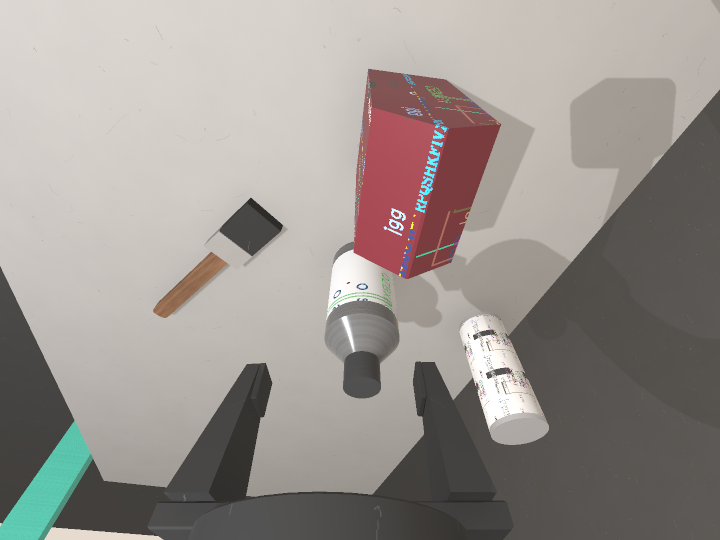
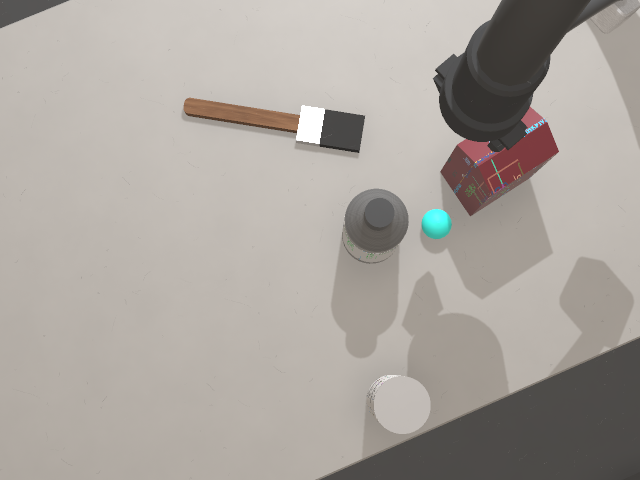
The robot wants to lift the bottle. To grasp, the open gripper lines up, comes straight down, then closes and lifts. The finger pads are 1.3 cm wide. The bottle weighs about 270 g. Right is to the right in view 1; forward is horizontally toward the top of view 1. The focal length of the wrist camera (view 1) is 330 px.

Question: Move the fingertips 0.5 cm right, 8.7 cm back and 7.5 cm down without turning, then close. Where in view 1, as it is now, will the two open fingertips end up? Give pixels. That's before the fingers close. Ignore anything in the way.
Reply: [319, 354] and [396, 354]

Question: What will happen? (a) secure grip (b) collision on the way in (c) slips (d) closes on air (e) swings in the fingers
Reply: c
